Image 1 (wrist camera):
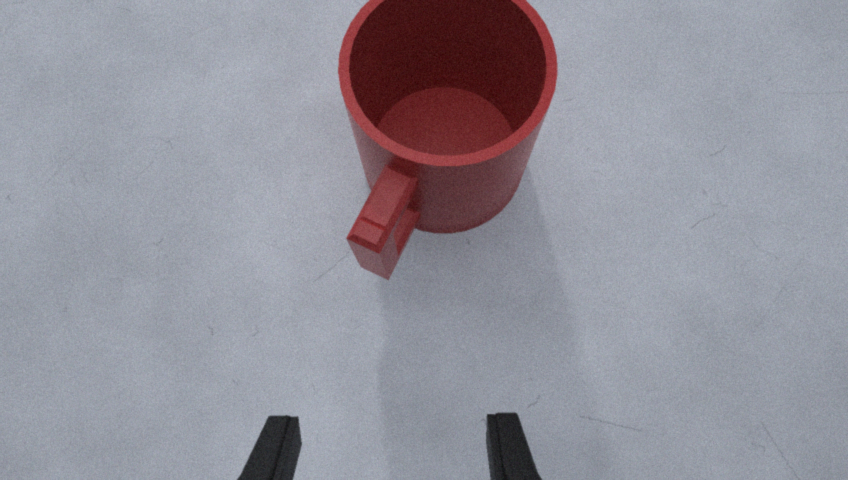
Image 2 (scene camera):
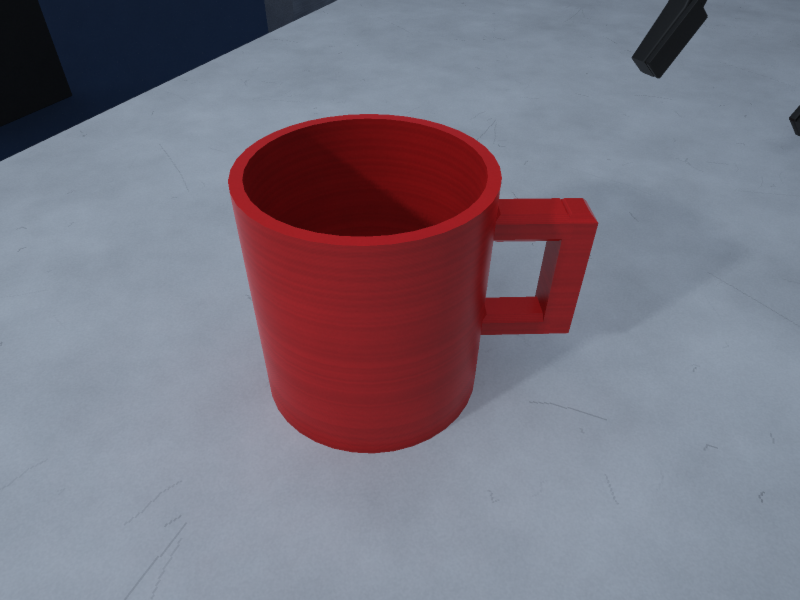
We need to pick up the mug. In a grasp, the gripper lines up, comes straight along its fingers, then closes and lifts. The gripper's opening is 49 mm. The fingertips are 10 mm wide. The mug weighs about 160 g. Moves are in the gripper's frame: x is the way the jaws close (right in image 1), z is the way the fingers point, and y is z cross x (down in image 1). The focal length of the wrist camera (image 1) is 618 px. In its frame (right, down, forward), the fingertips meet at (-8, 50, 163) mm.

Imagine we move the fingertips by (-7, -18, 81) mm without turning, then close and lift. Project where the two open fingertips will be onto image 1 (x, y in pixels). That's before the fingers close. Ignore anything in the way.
(316, 238) and (448, 236)

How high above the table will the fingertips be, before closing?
30 mm

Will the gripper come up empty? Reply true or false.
false
